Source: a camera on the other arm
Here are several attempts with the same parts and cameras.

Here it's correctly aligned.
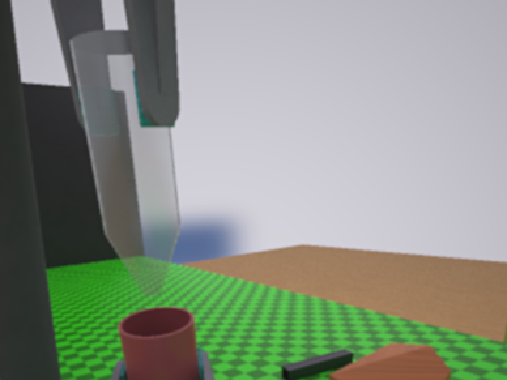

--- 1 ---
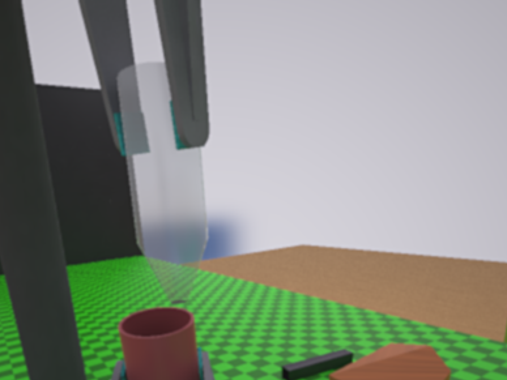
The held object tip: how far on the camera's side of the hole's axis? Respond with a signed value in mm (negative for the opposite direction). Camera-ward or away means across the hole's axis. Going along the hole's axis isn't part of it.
-1.5
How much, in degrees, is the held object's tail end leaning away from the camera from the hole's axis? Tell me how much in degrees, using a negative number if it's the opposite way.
10.0
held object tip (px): (179, 302)
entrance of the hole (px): (156, 321)
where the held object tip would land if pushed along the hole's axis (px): (181, 316)
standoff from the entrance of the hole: 6.3 mm

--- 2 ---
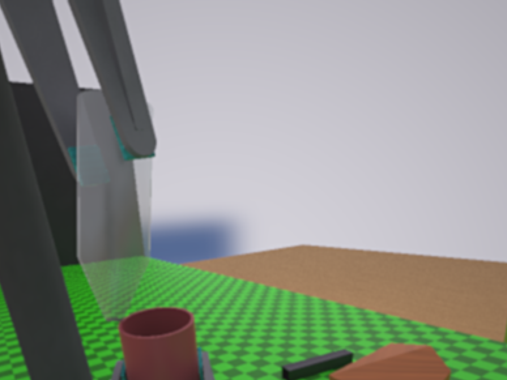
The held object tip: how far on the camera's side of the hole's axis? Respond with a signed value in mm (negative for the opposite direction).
-5.8
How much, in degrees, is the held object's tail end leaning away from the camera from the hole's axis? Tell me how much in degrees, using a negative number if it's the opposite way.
11.5
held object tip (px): (114, 319)
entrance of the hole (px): (156, 321)
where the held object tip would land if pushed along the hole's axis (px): (114, 322)
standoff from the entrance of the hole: 1.0 mm
